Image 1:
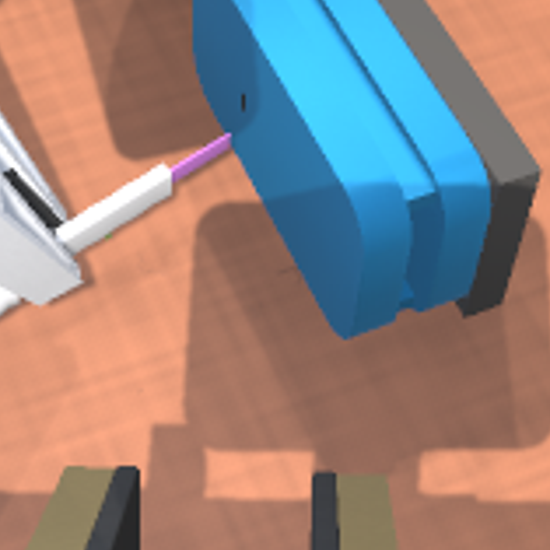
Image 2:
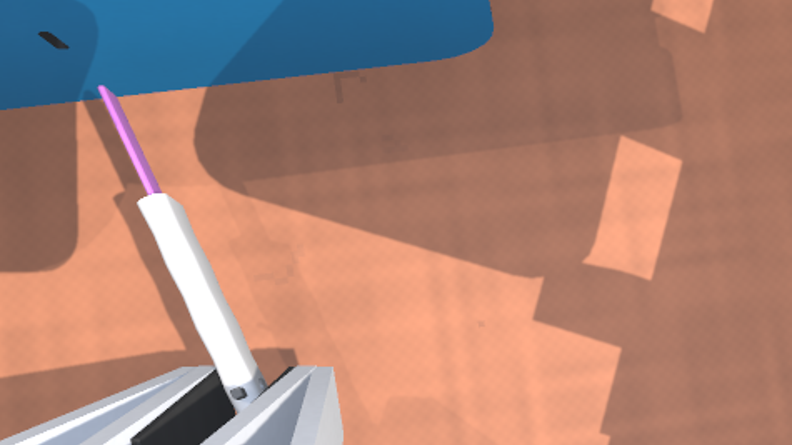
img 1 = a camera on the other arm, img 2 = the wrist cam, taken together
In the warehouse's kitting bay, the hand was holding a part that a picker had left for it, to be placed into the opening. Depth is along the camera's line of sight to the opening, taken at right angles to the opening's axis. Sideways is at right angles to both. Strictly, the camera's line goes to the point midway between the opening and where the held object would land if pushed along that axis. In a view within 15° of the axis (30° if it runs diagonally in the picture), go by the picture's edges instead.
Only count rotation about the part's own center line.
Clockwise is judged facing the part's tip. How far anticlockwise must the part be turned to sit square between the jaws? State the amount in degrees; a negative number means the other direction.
-12

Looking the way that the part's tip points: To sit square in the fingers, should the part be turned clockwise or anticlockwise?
anticlockwise

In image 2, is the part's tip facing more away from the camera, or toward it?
away
